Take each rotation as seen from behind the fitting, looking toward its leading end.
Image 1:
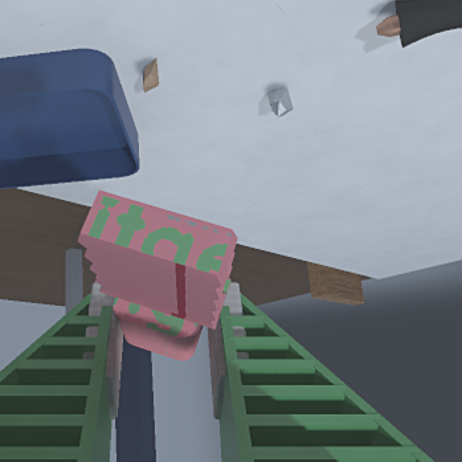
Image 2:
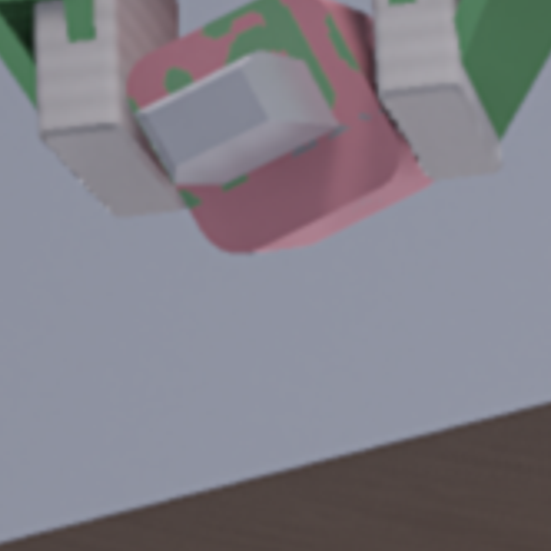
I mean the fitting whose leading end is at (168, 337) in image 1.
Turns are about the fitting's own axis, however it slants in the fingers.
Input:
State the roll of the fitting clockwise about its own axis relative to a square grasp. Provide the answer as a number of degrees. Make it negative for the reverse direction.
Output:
19
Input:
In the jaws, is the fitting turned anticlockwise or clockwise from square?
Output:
Clockwise
